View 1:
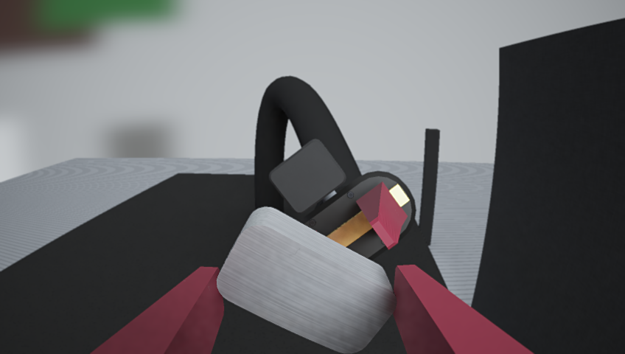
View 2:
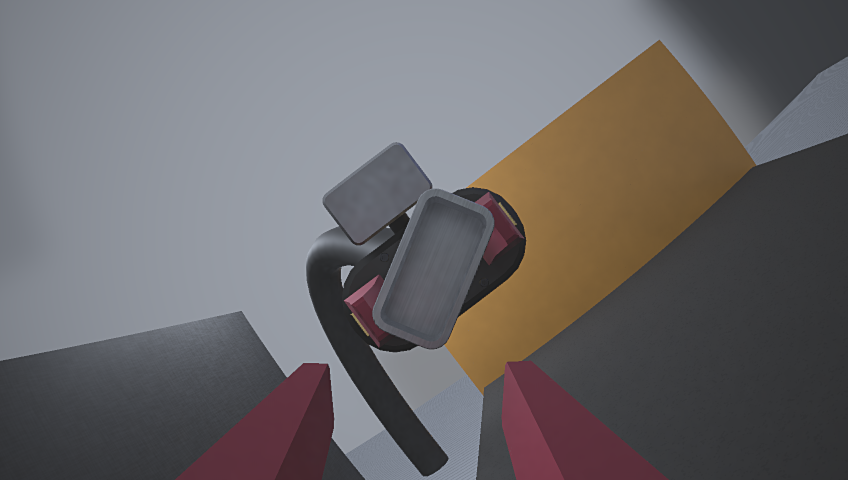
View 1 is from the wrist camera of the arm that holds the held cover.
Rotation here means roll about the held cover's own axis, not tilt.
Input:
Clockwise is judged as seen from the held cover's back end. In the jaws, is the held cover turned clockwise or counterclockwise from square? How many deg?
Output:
31° clockwise
